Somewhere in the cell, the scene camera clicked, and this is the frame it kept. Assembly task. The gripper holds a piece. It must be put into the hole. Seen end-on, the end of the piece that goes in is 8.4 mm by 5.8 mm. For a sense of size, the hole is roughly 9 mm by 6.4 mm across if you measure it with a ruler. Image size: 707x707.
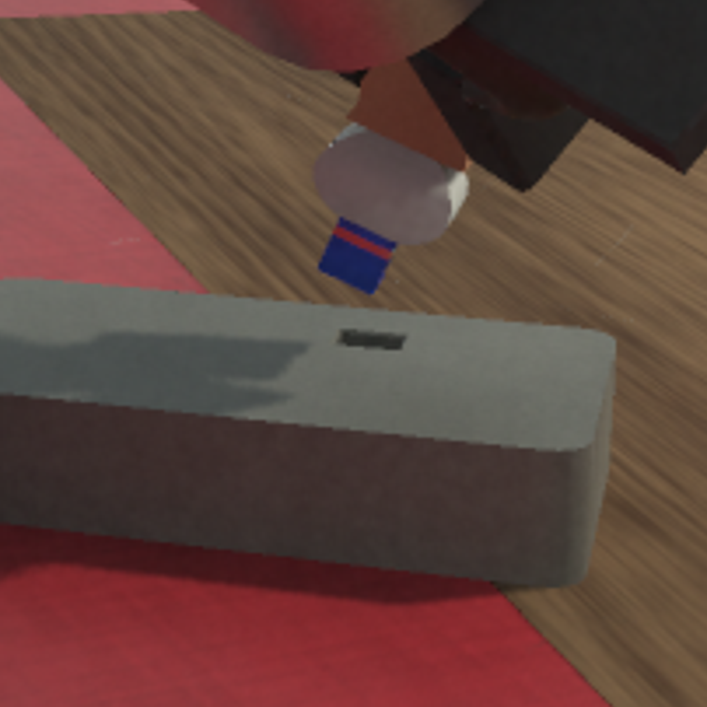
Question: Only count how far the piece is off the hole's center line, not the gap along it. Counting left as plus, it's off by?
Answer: 3 mm
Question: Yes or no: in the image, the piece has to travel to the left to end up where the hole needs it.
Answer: No
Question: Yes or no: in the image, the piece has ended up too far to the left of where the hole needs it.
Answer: Yes
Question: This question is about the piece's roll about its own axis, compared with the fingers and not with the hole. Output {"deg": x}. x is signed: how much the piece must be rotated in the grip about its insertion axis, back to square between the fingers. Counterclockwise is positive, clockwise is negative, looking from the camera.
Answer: {"deg": -28}
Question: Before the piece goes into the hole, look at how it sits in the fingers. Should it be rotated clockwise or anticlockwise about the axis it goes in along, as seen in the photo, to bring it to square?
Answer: It should be rotated clockwise.
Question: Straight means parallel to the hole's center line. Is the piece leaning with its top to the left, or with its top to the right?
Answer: Top to the right
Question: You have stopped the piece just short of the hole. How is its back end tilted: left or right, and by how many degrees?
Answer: Right, 21°
